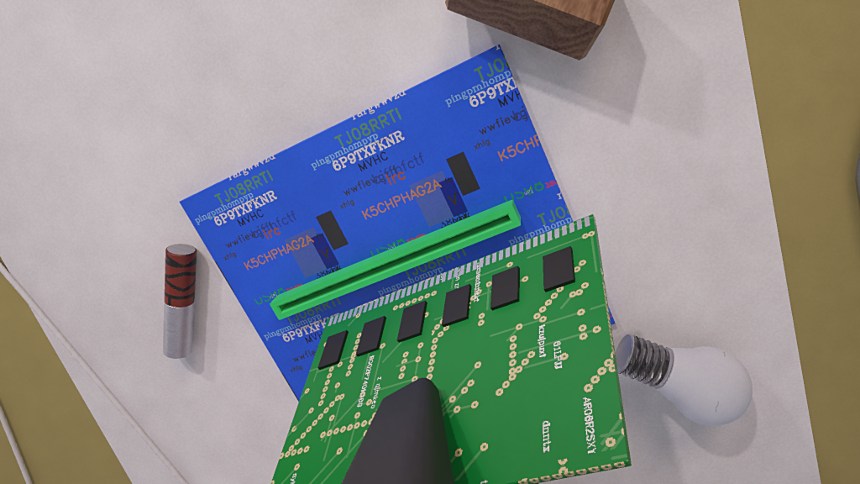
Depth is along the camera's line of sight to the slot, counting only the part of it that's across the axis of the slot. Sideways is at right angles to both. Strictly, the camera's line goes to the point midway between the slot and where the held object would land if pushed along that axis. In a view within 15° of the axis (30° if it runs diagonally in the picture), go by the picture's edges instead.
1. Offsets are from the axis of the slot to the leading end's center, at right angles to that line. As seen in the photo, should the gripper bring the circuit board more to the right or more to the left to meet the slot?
It should bring it more to the left.
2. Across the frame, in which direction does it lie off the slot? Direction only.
right
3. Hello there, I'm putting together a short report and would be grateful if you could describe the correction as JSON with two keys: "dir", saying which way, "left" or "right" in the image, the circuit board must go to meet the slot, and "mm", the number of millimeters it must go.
{"dir": "left", "mm": 17}
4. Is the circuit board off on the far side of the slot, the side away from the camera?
No
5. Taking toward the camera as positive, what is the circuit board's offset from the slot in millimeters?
19 mm
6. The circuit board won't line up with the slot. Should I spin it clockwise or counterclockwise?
Spin it 5° clockwise.
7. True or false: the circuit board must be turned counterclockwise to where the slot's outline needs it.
False
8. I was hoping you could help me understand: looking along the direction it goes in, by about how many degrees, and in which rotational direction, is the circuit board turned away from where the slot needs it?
5° counterclockwise
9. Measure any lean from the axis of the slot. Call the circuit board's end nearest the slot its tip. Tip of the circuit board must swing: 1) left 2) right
2
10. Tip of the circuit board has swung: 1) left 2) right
1
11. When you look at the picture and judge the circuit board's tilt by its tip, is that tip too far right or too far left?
The tip is too far left.
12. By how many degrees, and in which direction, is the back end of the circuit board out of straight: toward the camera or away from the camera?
19°, away from the camera
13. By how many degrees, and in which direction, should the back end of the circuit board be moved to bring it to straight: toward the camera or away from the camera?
19°, toward the camera
